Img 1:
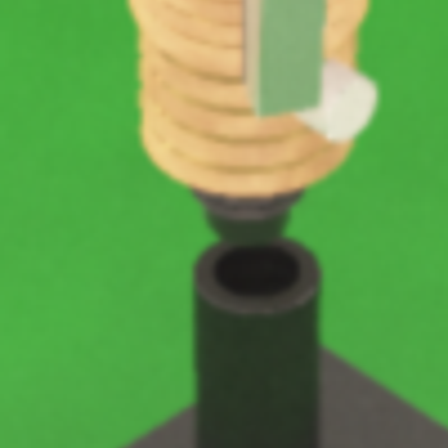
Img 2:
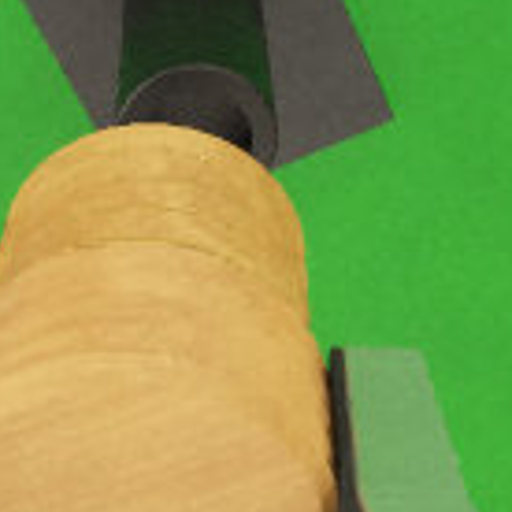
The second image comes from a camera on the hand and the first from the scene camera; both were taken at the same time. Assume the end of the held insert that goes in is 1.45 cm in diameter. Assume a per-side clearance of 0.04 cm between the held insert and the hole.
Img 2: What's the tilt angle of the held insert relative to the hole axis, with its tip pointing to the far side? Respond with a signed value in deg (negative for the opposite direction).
0

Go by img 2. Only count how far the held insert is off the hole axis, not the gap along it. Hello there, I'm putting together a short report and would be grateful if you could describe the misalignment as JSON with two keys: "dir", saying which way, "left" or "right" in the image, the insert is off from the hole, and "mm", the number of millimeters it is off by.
{"dir": "left", "mm": 4.7}

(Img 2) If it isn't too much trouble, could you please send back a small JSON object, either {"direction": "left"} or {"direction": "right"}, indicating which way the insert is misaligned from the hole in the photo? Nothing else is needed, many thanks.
{"direction": "left"}

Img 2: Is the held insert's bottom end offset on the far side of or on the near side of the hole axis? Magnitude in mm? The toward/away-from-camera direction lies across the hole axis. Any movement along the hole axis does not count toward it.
3.2 mm to the near side

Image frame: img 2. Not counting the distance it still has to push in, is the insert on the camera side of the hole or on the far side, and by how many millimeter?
On the camera side, 3.2 mm.

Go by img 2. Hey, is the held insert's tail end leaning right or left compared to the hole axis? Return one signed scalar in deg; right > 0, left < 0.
-2

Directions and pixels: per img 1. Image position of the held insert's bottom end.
(247, 218)

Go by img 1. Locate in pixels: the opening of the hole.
(256, 270)

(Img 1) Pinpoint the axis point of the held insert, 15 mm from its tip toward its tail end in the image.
(248, 149)

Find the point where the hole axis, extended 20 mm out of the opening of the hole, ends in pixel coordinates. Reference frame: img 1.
(256, 178)

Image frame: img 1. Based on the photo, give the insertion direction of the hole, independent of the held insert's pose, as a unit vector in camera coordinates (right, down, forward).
[0.03, 0.75, 0.66]

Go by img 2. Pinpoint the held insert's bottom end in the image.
(161, 177)

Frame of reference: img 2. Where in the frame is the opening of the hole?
(196, 141)

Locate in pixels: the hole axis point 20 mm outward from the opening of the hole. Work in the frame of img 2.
(199, 216)

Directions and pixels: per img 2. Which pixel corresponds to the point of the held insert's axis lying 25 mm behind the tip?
(151, 285)

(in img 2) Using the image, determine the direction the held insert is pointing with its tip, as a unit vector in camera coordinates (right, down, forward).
[0.02, -0.58, 0.82]

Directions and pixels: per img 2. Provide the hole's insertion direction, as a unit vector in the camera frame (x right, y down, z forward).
[-0.01, -0.58, 0.81]

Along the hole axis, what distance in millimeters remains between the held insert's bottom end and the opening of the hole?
15.6 mm

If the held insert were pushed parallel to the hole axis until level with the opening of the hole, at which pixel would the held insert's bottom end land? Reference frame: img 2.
(161, 120)

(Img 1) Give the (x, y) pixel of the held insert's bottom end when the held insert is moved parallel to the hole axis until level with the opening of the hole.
(248, 290)
